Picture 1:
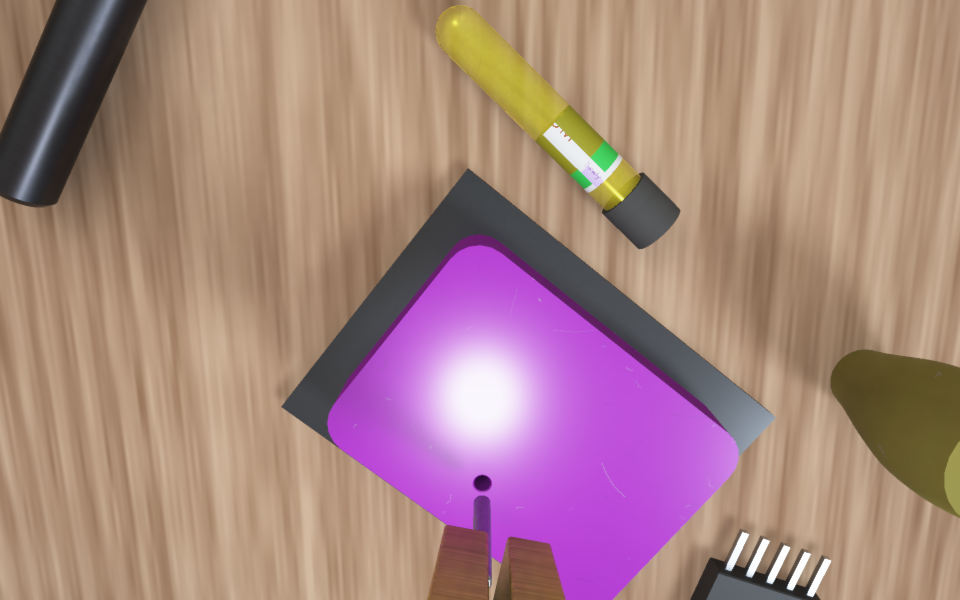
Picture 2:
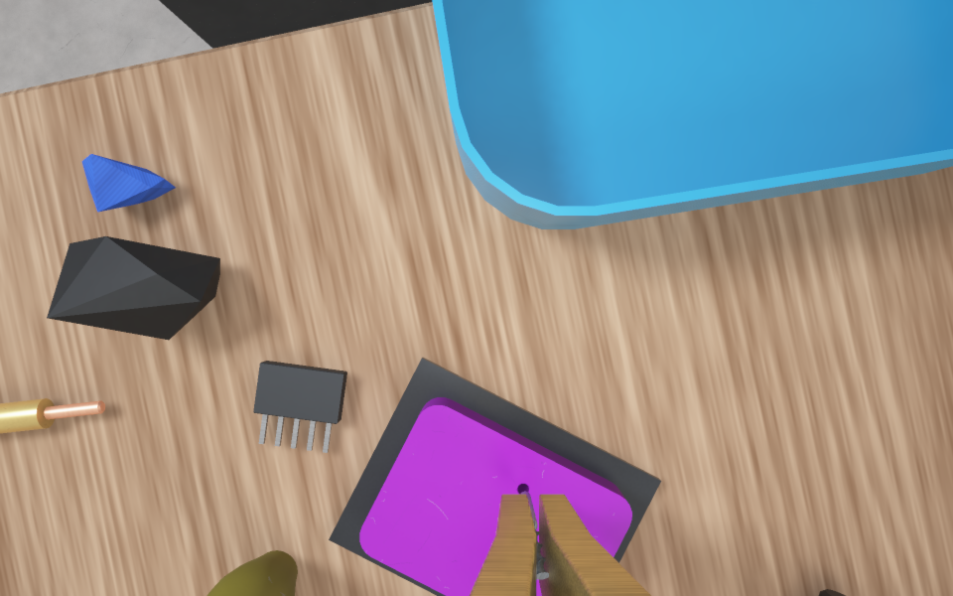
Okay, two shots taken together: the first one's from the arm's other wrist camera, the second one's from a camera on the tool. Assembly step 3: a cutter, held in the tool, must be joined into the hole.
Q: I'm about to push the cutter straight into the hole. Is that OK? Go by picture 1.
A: Yes. It's lined up and straight, so slide it straight in.
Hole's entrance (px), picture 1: (482, 483)
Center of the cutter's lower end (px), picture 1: (482, 502)
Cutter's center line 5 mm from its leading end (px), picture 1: (482, 516)
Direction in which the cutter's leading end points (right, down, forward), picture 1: [0.00, -0.22, 0.98]
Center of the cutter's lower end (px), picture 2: (525, 496)
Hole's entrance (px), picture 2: (523, 489)
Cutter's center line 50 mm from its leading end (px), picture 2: (540, 568)
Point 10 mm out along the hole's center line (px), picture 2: (525, 500)
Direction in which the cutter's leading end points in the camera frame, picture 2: [0.00, 0.00, 1.00]
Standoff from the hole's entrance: 7.0 mm
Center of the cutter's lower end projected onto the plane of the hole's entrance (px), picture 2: (523, 489)
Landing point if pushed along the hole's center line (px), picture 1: (482, 483)
